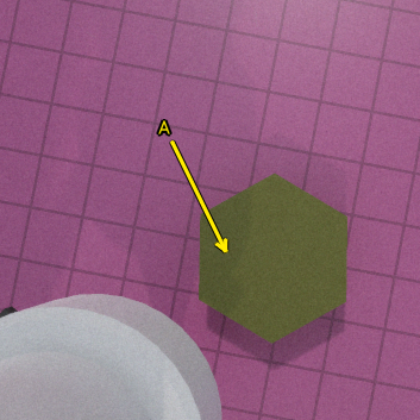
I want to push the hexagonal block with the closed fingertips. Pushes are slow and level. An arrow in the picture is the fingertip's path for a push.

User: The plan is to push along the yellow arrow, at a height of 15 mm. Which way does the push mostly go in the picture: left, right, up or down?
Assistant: down

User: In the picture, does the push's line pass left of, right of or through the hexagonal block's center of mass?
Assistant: Left of it

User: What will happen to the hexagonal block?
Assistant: It slides, and turns counterclockwise by about 20° (seen from above).
